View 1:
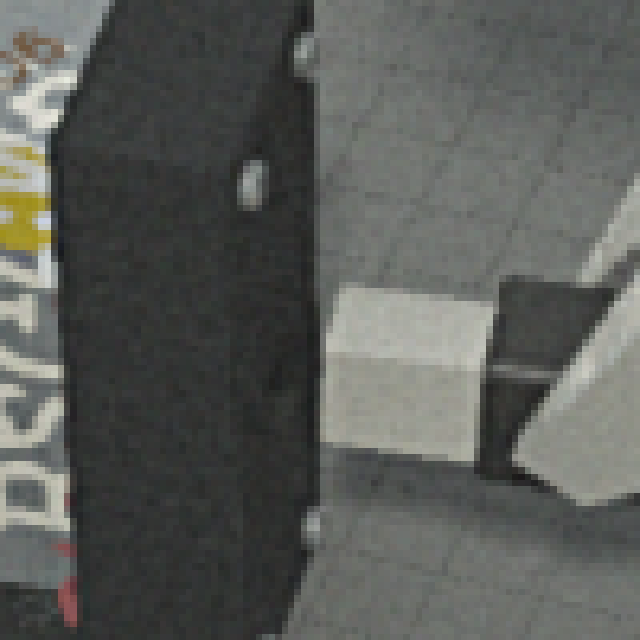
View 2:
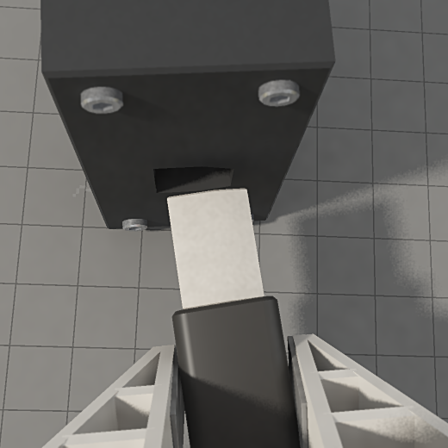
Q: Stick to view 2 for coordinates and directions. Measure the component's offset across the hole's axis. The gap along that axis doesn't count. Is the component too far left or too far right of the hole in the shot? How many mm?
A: Right, 2 mm
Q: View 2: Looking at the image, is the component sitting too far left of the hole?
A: No
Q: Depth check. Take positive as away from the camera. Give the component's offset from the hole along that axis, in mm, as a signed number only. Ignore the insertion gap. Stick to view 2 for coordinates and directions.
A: -5
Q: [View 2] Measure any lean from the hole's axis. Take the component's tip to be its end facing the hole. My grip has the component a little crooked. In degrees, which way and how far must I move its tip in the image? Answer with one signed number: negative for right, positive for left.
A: -5°
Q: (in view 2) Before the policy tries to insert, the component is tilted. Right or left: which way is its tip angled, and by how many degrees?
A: Left, 5 degrees
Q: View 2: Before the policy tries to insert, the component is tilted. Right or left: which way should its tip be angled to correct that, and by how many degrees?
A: Right, 5 degrees
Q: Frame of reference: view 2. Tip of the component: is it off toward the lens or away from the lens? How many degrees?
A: Toward the lens, 3°
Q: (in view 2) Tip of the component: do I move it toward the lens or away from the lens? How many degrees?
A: Away from the lens, 3°
